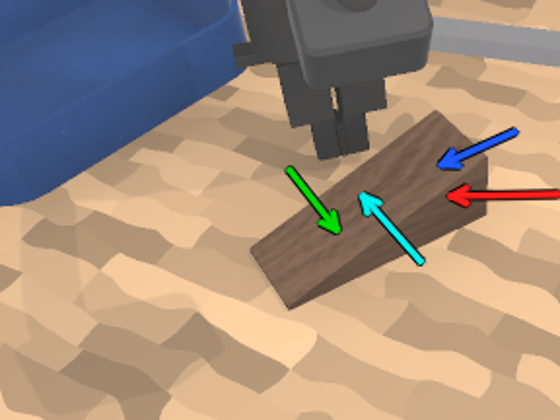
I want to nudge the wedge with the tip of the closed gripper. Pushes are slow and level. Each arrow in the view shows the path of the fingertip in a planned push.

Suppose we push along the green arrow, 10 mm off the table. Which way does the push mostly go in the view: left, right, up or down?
down

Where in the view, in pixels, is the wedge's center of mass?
(395, 202)

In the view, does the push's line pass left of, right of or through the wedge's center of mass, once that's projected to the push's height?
Left of it

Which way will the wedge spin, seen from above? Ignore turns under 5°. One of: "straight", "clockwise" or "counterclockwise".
counterclockwise
